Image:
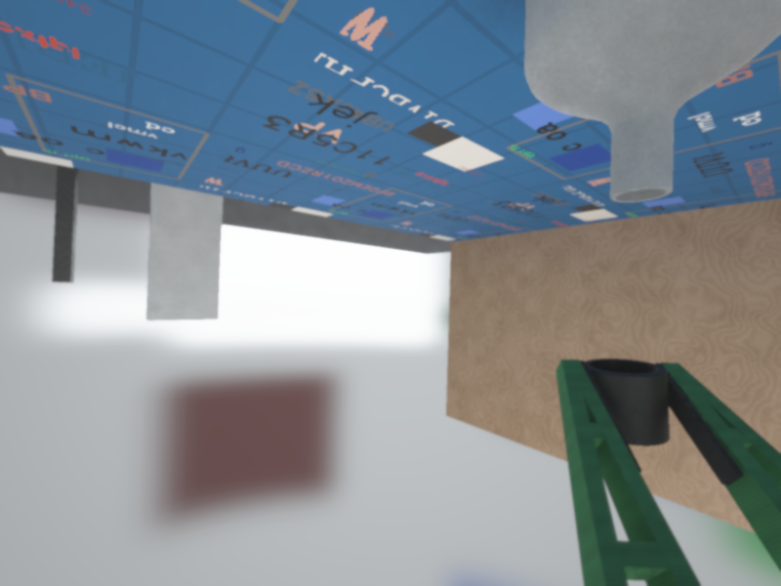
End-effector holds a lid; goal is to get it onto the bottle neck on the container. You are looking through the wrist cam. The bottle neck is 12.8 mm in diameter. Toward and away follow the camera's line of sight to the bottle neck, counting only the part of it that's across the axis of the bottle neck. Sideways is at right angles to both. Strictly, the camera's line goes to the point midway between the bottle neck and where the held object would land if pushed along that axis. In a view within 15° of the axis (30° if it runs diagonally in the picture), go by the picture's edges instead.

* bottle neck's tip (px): (639, 195)
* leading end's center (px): (621, 366)
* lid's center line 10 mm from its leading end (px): (623, 404)
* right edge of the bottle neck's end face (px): (672, 191)
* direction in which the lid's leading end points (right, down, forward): [-0.06, -1.00, -0.02]
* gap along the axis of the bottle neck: 44 mm
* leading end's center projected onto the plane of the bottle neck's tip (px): (625, 196)
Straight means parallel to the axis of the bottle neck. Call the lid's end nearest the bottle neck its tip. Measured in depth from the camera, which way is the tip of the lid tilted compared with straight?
Toward the camera
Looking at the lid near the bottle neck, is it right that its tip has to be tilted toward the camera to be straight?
No
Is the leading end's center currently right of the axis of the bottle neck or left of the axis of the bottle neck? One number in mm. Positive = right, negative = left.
-3
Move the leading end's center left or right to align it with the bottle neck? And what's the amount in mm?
3 mm right
